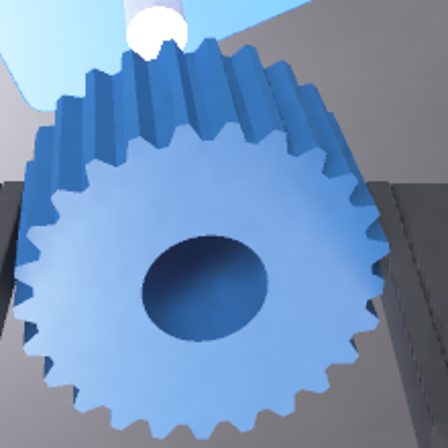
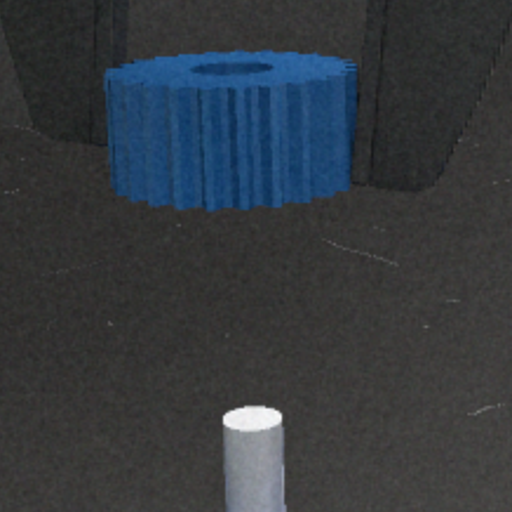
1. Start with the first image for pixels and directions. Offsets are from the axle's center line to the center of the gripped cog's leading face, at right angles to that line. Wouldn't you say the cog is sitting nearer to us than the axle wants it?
Yes
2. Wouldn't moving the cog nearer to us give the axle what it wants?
No
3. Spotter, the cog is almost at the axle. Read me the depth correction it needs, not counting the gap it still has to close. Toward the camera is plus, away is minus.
-1 mm
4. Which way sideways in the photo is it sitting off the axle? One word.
right
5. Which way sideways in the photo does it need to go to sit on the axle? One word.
left
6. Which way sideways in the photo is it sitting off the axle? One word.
right
